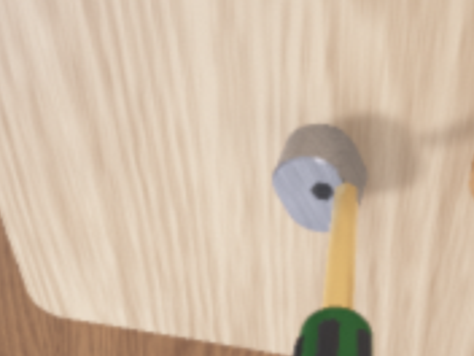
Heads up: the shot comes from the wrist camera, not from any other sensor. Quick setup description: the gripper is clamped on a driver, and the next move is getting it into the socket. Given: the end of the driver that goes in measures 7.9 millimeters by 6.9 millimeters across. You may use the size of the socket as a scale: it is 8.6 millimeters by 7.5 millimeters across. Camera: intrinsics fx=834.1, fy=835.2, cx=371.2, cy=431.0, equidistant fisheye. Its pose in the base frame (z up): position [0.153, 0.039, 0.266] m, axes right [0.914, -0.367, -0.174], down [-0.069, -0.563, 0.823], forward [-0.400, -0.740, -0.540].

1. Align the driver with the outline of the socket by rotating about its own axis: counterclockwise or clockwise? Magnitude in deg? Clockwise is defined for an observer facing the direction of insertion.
Can't tell exactly from this view: probably between 14 degrees counterclockwise and 50 degrees counterclockwise. A closer look or another angle would help.
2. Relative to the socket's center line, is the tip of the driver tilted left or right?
left
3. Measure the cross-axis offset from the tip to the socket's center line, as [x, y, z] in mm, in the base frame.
[-8.9, 0.6, 0.0]
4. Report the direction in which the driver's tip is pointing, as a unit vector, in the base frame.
[-0.27, -0.22, -0.94]
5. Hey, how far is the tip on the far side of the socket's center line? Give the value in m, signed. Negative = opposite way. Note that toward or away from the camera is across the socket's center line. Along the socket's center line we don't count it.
-0.0049
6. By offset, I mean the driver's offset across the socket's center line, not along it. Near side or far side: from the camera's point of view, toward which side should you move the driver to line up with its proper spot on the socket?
Far side
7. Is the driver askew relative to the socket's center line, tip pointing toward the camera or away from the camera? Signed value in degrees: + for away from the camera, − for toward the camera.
20
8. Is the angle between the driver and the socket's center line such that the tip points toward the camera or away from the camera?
away
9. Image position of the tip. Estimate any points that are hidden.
[346, 192]
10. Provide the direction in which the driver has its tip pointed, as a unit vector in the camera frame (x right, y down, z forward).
[0.00, -0.63, 0.78]
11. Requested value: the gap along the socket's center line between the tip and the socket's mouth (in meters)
0.0025
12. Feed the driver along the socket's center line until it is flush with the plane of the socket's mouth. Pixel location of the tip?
[347, 187]
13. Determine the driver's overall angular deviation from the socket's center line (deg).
20
